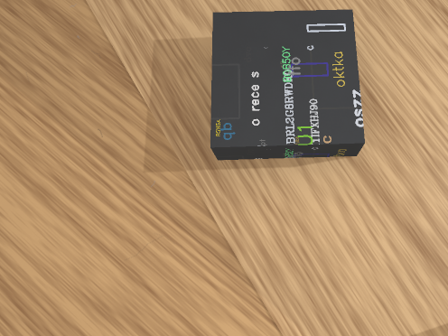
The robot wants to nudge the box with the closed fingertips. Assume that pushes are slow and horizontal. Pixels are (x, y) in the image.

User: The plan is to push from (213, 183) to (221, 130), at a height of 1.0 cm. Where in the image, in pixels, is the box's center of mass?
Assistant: (285, 84)

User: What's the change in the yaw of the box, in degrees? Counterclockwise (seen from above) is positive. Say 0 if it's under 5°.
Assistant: -11
